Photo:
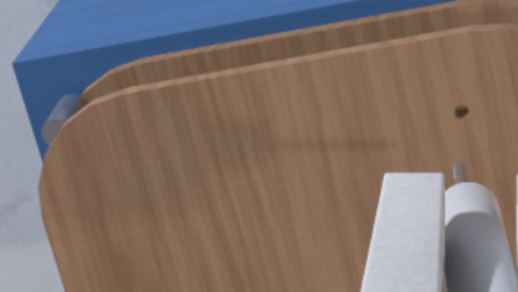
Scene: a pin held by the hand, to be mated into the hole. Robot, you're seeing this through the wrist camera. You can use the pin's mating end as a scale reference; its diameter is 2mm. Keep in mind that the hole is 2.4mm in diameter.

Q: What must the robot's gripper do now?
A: Tilt the pin's tail end 4° left and 5° to the far side, pivoting on its leading end. Shift the pin 0.5 mm right and 4.7 mm to the near side. Then guide it straight in.
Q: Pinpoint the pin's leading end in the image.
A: (457, 161)
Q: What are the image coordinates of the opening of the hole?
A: (461, 112)
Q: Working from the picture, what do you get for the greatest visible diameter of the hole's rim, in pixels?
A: 15 px
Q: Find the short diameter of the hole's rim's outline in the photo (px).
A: 14 px
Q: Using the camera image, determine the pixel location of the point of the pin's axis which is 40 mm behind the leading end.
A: (479, 273)
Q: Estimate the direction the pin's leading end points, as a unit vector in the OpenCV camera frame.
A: [-0.07, -0.23, 0.97]
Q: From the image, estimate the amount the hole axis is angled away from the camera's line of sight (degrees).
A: 24°
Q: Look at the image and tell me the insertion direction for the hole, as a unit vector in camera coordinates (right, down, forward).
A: [0.01, -0.32, 0.95]
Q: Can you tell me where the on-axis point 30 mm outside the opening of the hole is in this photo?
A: (461, 202)
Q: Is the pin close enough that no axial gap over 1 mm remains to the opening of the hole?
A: no
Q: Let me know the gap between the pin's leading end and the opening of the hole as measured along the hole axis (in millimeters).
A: 7.5 mm
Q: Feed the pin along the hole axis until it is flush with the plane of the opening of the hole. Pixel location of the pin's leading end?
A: (458, 140)
